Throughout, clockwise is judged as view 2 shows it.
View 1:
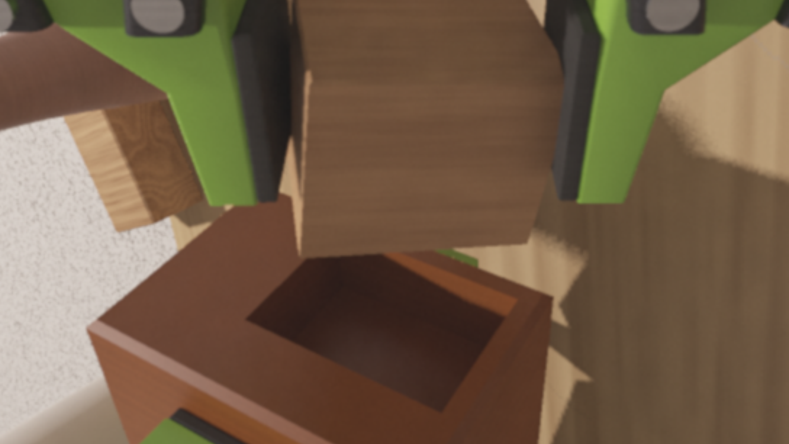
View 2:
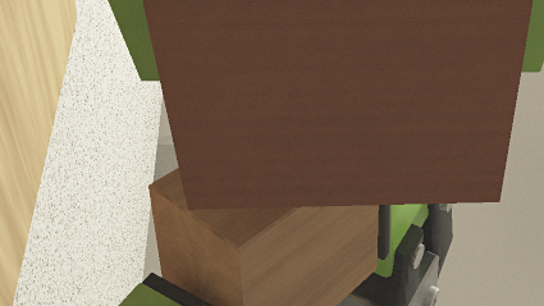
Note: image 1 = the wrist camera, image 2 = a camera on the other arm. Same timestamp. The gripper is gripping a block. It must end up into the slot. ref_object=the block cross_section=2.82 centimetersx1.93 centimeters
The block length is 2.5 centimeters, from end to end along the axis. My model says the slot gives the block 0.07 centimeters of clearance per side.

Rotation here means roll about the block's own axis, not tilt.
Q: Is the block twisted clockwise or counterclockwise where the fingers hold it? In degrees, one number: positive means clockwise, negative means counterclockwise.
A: 11

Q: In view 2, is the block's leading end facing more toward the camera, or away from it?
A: Toward
